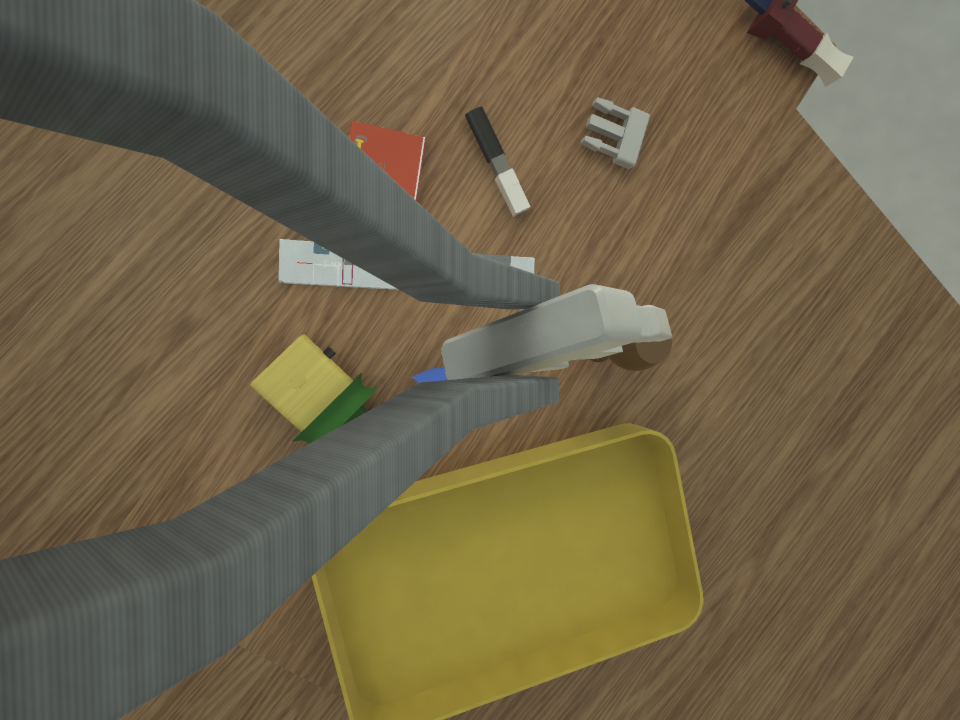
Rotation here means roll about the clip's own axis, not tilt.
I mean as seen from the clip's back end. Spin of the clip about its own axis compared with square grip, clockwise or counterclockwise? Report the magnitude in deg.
16 deg counterclockwise
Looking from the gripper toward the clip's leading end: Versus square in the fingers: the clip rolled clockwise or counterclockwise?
Counterclockwise
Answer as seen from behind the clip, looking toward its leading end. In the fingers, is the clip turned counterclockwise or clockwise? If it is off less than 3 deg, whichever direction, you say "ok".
Counterclockwise
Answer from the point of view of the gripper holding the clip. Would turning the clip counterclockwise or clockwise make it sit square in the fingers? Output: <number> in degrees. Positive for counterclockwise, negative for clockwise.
-16
